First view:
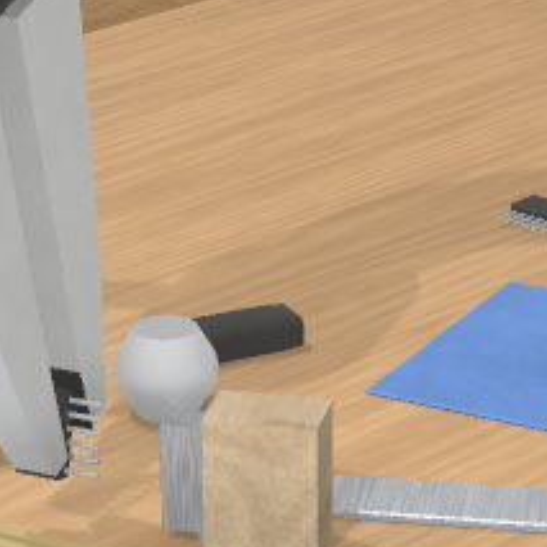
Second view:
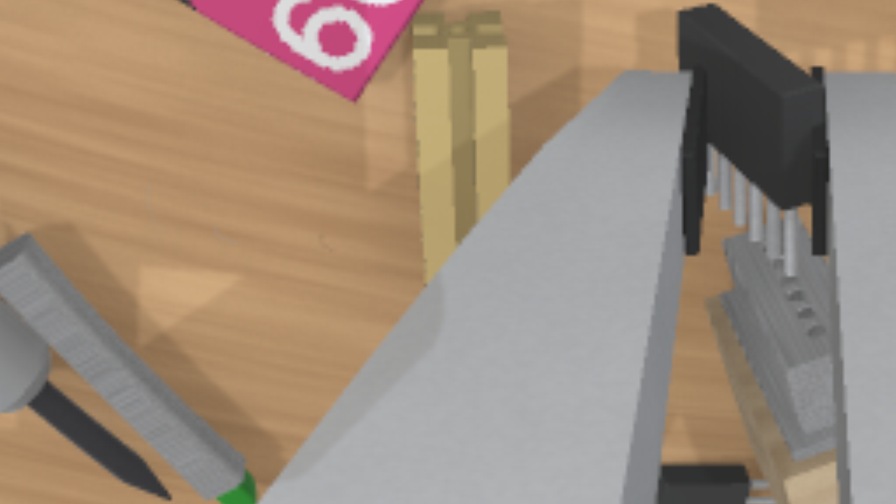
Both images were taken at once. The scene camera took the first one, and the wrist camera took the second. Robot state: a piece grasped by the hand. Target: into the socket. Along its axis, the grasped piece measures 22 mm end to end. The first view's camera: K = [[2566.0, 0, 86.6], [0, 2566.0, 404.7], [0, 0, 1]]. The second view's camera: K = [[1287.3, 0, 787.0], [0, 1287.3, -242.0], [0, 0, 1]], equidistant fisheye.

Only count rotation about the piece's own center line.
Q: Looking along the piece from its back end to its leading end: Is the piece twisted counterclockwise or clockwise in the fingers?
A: counterclockwise
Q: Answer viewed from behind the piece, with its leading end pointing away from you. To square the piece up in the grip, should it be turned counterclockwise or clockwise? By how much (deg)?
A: clockwise, 30 degrees
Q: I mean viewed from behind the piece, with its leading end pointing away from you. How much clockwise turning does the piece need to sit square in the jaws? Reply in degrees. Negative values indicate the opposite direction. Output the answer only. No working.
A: 30
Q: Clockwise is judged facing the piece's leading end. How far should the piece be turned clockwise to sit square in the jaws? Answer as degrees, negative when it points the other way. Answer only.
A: -30
